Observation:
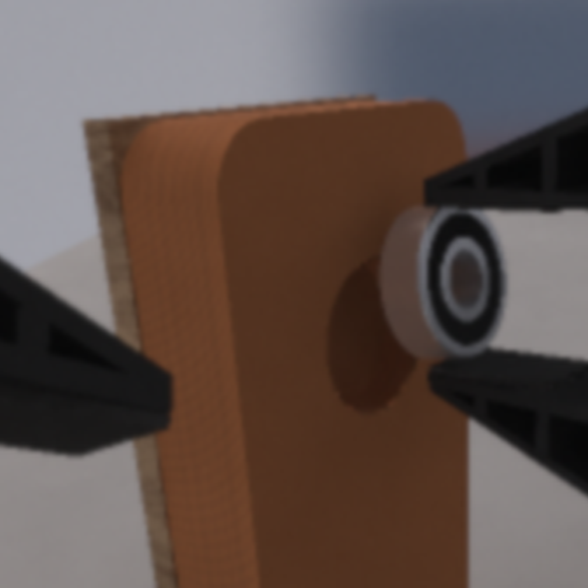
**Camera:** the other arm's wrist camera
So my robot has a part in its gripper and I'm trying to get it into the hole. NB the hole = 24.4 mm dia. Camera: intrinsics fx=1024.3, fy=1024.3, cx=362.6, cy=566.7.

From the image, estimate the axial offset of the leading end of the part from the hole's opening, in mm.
5.7 mm
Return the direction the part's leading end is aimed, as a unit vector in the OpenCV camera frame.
[-0.76, -0.09, 0.65]
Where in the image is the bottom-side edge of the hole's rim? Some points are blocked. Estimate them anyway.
(368, 412)
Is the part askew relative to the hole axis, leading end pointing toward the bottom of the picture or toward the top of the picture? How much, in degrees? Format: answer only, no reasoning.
down, 9 degrees
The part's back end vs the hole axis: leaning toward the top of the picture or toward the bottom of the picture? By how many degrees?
up, 9 degrees
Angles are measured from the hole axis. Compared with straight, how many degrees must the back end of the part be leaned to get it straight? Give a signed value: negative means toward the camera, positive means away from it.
+3°
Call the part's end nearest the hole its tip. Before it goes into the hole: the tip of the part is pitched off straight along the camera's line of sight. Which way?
Away from the lens
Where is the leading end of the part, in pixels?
(427, 283)
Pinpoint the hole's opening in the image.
(376, 337)
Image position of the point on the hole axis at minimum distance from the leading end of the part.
(405, 341)
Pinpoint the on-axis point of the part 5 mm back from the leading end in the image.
(453, 280)
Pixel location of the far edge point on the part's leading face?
(470, 289)
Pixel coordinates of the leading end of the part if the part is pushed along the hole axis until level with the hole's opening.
(398, 280)
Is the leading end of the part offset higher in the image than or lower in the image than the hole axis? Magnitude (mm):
higher, 9.2 mm
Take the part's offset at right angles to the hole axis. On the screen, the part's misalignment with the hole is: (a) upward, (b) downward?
(a) upward
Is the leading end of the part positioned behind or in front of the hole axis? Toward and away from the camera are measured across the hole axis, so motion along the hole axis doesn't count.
behind
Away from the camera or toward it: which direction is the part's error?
Away from the camera.
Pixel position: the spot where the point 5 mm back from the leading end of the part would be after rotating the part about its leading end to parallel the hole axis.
(453, 286)
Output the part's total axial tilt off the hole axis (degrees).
9 degrees
